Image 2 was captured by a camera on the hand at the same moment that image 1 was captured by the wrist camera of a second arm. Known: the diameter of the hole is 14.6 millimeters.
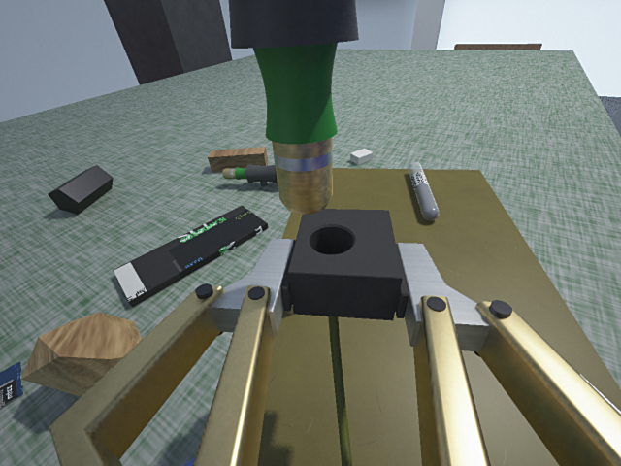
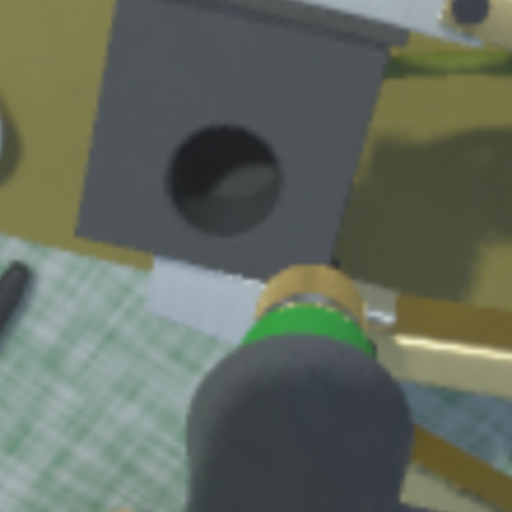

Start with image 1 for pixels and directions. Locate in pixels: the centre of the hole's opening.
(331, 238)
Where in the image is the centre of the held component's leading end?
(306, 202)
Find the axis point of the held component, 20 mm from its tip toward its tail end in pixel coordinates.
(300, 116)
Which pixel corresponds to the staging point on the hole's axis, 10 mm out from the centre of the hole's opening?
(331, 213)
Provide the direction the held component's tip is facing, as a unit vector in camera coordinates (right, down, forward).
[0.05, 0.81, 0.59]
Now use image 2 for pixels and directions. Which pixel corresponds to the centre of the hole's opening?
(224, 184)
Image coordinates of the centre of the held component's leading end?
(310, 308)
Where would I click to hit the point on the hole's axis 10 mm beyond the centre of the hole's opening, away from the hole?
(218, 209)
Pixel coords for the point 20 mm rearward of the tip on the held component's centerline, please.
(303, 382)
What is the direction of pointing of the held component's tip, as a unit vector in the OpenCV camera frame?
[0.15, -0.52, 0.84]
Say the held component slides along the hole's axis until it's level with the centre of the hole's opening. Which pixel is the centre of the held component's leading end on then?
(312, 244)
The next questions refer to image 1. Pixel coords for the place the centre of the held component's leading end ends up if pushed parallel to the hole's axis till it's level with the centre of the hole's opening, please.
(311, 266)
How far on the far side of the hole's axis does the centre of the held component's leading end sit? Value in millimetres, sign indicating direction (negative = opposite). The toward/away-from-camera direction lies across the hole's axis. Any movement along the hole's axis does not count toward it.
-12.5
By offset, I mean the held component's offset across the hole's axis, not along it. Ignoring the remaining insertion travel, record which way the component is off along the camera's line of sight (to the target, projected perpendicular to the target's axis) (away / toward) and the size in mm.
Toward, 12.5 mm
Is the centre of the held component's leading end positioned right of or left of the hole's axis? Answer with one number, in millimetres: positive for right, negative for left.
-6.6
